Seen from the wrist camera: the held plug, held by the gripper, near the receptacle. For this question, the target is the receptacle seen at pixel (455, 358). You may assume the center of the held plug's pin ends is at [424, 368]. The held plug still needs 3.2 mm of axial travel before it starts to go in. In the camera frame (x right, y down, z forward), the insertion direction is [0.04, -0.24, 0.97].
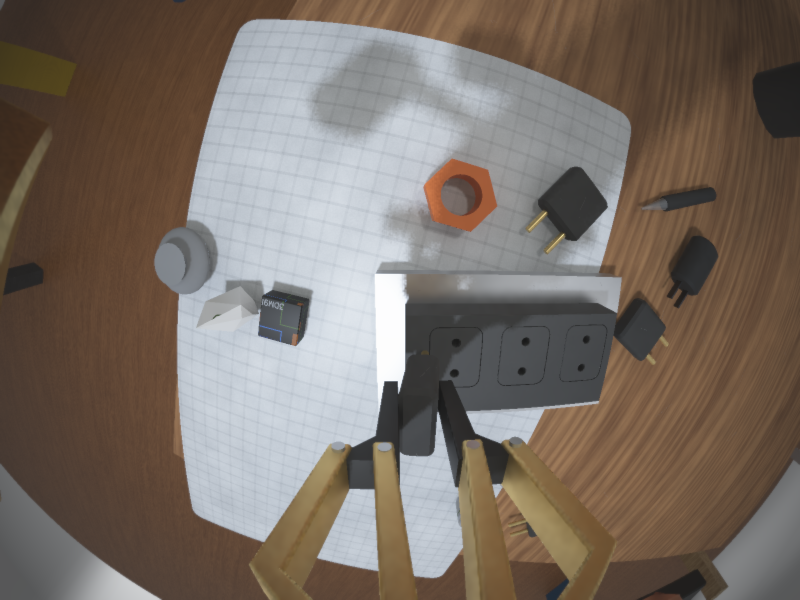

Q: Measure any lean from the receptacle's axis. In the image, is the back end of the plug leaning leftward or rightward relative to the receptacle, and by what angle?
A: Leftward, 5.6°
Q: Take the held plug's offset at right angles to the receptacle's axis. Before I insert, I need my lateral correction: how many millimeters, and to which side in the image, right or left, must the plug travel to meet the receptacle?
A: 18.3 mm, right
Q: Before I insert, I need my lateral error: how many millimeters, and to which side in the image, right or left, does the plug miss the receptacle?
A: 18.3 mm, left
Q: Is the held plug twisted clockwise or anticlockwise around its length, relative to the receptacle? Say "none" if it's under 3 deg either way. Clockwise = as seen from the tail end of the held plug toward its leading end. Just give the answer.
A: none
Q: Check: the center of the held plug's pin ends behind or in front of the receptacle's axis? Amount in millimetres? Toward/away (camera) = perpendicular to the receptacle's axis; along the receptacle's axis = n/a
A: behind, 0.8 mm
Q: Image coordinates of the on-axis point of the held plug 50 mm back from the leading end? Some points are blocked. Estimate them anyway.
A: [418, 418]
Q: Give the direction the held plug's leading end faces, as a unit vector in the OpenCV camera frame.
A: [0.14, -0.24, 0.96]
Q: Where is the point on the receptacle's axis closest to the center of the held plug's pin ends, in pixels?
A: [456, 360]
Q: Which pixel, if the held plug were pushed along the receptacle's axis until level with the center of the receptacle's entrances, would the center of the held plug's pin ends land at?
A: [424, 366]
